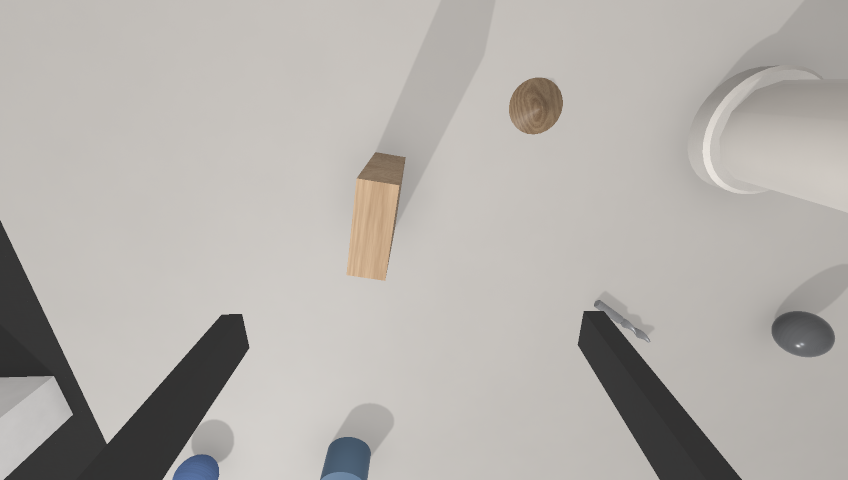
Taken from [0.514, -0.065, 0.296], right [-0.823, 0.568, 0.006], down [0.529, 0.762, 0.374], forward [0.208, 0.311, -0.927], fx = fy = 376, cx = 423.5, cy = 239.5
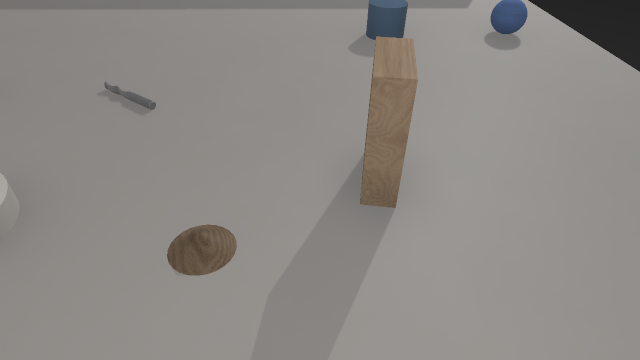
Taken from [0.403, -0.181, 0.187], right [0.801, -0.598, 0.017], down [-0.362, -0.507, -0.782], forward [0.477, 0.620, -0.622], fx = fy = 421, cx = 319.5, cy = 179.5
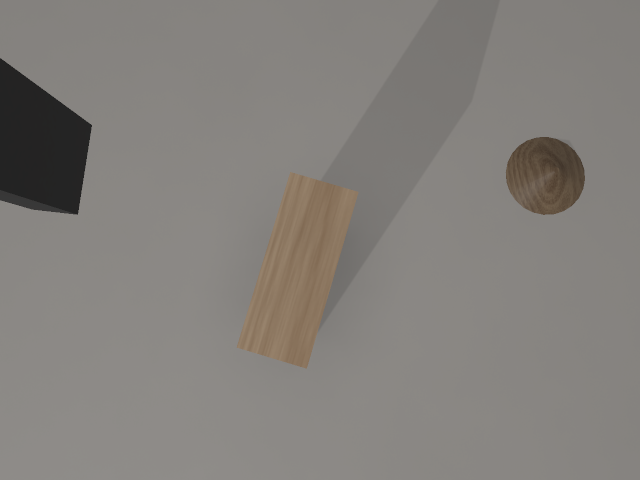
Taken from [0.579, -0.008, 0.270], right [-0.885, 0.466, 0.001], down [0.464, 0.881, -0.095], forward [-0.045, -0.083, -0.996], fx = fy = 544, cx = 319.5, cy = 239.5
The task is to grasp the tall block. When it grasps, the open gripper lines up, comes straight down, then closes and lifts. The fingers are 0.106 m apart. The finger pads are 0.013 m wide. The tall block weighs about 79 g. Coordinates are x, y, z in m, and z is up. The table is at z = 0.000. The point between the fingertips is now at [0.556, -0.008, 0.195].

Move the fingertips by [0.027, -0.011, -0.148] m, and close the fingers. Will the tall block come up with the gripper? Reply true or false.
true
